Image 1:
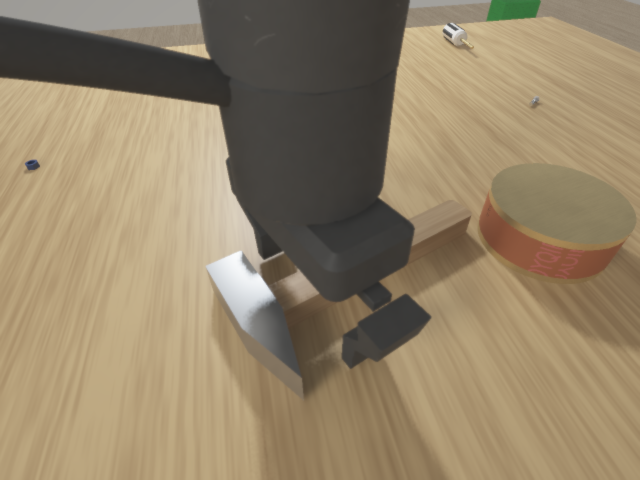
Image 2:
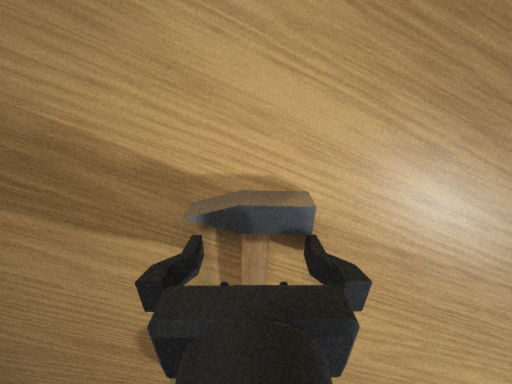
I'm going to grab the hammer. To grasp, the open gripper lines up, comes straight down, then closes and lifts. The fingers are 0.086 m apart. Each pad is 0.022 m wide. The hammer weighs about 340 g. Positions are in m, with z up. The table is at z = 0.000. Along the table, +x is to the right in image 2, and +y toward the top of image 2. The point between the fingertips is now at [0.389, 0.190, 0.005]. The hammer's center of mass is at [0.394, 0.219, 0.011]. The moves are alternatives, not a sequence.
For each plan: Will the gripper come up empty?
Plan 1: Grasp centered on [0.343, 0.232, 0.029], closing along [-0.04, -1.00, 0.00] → Yes
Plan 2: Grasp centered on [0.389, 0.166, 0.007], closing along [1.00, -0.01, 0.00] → No
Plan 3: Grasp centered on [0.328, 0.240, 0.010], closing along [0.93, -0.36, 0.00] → Yes
